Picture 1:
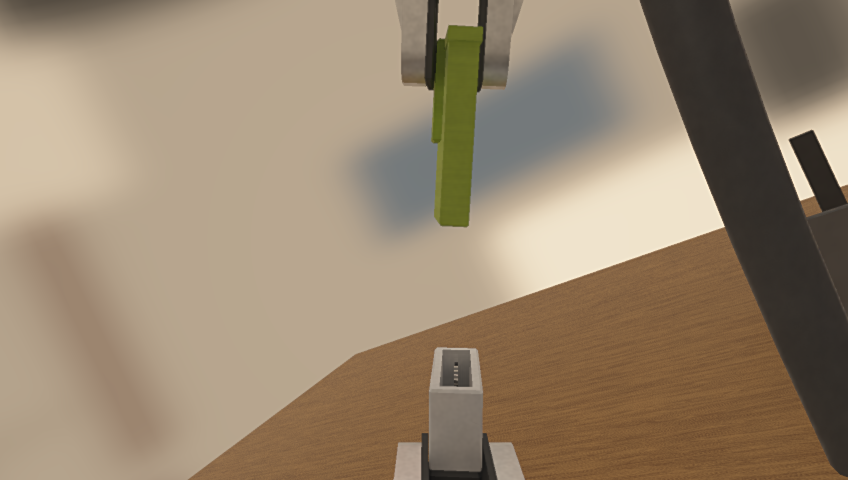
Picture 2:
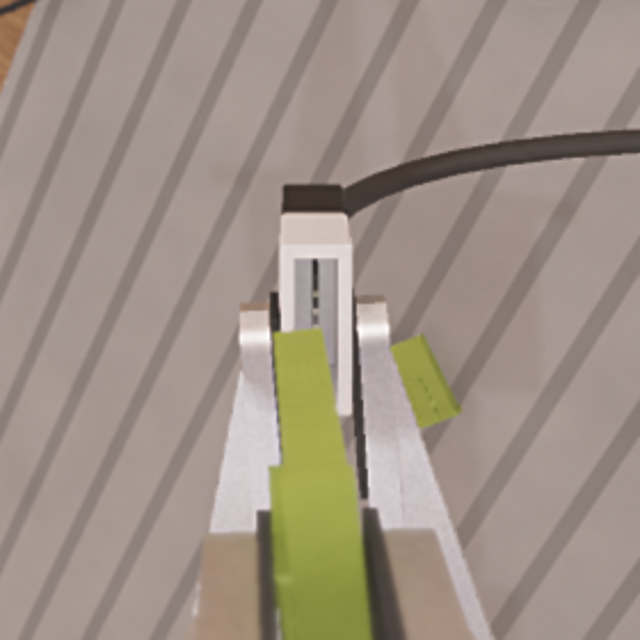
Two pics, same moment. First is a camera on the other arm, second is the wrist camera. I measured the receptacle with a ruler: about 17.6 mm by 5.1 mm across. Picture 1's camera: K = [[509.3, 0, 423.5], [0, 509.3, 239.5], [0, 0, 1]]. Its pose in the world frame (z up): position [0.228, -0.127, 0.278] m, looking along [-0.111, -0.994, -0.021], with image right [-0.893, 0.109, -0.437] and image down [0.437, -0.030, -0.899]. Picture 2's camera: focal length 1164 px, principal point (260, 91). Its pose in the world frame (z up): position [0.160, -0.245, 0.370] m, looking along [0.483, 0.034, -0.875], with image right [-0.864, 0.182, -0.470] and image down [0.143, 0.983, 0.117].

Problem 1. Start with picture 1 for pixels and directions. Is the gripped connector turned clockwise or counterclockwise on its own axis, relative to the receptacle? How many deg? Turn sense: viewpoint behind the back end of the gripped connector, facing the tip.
Counterclockwise, 5 degrees
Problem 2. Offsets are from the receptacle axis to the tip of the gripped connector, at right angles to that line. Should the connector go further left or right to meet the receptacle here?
right
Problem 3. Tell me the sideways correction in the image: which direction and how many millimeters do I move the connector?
Right, 1 mm
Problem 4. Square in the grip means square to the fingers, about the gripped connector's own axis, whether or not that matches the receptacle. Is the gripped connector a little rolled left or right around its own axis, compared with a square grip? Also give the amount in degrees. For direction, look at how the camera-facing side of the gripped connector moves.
Right, 5 degrees
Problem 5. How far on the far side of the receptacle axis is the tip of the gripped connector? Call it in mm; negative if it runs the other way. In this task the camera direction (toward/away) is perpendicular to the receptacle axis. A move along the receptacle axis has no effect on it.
2
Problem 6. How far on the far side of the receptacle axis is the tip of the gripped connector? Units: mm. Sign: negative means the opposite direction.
2
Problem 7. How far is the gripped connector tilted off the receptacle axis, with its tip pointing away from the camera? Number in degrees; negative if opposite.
0
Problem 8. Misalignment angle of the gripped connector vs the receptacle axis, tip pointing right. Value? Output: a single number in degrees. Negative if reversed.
-3
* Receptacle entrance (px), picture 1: (456, 366)
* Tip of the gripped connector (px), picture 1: (449, 222)
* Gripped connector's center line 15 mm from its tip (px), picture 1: (454, 131)
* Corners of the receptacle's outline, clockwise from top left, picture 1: (442, 349), (469, 350), (472, 387), (439, 386)
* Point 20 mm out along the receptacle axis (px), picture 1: (457, 249)
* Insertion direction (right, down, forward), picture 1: [0.00, 0.99, 0.11]
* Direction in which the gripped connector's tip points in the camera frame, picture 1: [-0.05, 0.99, 0.11]
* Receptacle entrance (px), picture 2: (316, 332)
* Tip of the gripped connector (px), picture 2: (306, 414)
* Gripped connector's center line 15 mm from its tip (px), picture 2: (317, 499)
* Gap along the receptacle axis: 24 mm
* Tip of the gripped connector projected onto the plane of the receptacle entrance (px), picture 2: (304, 318)
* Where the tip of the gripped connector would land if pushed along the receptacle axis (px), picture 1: (448, 362)
